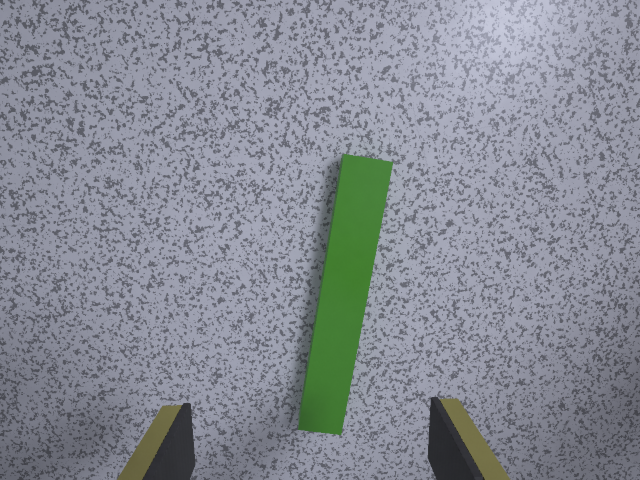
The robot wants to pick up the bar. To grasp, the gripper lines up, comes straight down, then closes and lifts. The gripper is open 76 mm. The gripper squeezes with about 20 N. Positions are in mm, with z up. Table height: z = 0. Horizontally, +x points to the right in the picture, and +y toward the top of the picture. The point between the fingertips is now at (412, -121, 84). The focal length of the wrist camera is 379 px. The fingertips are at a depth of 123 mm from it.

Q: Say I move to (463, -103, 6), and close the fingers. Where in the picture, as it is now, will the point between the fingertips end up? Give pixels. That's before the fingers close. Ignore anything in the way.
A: (407, 296)

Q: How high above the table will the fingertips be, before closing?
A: 6 mm

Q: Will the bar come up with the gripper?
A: No

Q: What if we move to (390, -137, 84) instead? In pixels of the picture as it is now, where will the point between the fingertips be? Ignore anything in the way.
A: (244, 474)

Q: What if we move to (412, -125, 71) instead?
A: (311, 415)

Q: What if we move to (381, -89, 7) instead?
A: (249, 272)

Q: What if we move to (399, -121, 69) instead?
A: (275, 403)

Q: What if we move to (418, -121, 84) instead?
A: (329, 430)
